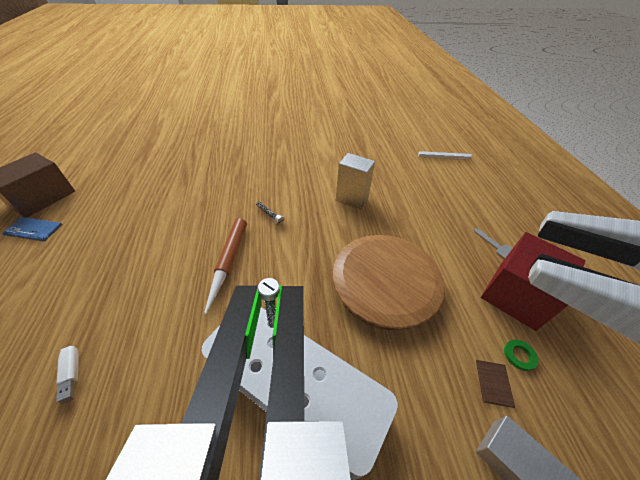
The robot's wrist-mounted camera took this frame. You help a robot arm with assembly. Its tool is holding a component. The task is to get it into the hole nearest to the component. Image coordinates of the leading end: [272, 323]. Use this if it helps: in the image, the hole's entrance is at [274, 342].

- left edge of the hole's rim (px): [268, 344]
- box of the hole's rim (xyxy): [268, 337, 279, 348]
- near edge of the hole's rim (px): [275, 347]
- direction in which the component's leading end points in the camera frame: [-0.07, 0.68, 0.73]
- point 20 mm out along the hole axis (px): [271, 330]
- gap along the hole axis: 34.5 mm
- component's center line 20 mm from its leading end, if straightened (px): [269, 307]
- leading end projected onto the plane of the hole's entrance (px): [276, 346]
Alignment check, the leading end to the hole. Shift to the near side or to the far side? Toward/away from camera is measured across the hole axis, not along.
far side
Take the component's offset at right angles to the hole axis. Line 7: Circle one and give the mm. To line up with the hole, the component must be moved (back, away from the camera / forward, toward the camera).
Back, away from the camera, 3.0 mm
